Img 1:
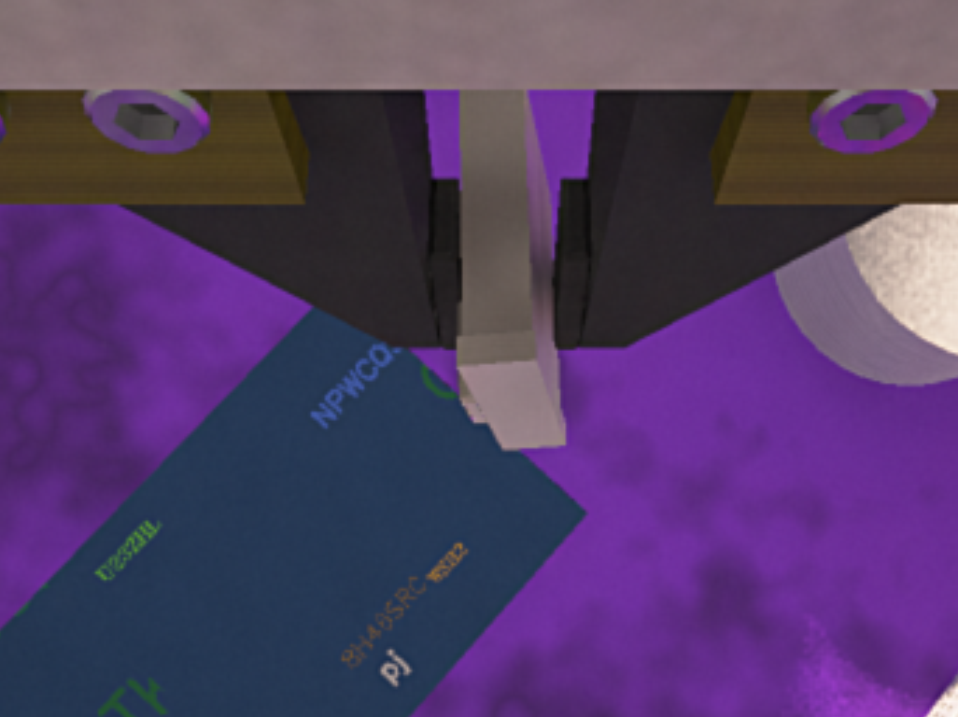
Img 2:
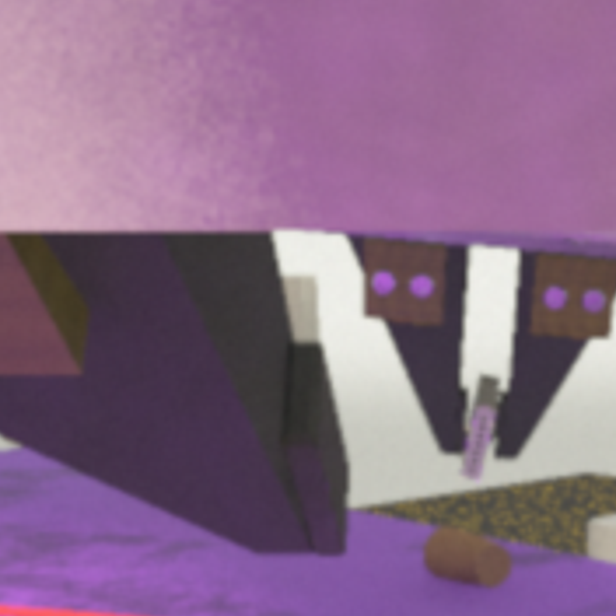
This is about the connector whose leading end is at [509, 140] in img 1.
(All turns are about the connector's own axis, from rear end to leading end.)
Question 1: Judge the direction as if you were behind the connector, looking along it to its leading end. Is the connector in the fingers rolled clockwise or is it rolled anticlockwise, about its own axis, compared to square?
Anticlockwise
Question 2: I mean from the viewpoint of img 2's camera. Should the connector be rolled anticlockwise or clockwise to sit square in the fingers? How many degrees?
9° anticlockwise
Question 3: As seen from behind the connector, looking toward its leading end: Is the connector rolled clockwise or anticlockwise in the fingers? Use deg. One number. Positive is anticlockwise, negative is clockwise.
9
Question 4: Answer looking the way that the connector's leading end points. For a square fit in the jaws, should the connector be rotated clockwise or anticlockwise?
Clockwise
